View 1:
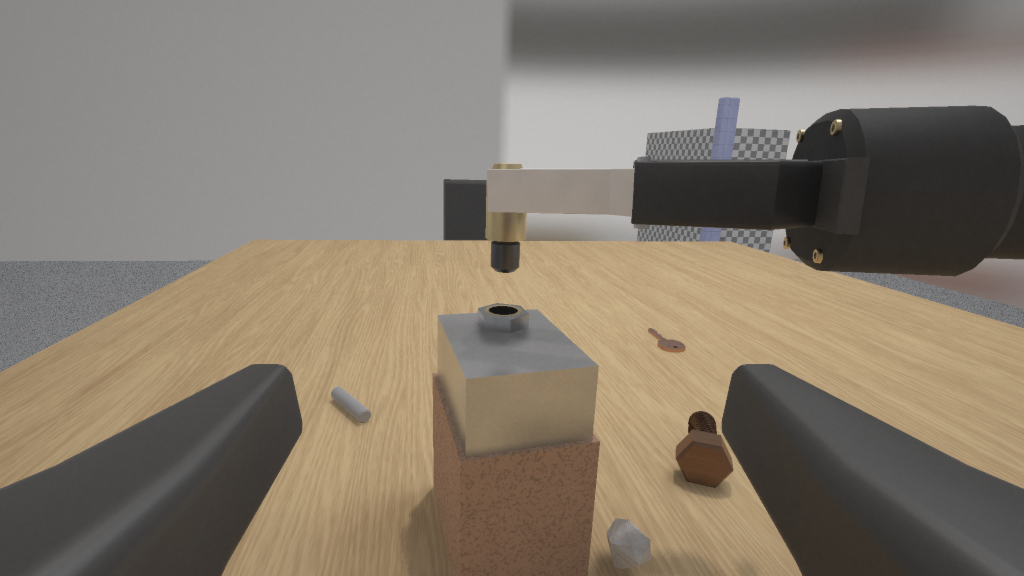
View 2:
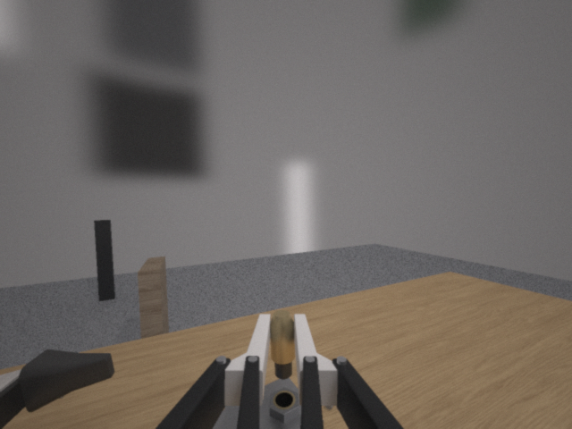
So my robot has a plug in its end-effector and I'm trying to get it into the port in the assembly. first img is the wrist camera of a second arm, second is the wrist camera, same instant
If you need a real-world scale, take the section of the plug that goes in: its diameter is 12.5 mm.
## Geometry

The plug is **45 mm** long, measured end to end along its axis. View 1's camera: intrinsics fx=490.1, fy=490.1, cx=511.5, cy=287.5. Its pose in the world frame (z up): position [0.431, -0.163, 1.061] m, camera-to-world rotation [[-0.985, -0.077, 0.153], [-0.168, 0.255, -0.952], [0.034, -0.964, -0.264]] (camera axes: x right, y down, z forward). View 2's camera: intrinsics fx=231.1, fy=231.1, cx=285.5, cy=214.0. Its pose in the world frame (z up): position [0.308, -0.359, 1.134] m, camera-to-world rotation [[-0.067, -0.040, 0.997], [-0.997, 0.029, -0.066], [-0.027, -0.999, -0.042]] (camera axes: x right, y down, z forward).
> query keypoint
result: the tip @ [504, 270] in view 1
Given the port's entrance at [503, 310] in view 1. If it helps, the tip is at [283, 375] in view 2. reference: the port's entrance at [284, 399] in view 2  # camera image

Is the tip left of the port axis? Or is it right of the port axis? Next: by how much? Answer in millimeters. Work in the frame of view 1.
0 mm
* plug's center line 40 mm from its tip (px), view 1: [507, 175]
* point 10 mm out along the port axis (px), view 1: [503, 288]
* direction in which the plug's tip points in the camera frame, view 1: [-0.03, 0.96, 0.27]
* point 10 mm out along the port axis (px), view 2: [283, 386]
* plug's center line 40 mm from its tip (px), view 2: [281, 319]
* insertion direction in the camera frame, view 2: [0.03, 1.00, 0.04]
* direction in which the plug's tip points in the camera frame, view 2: [0.03, 1.00, 0.04]
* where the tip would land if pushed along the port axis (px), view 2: [284, 399]
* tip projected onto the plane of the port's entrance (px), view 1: [503, 310]
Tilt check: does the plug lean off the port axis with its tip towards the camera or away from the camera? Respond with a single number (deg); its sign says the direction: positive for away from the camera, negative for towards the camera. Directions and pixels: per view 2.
0
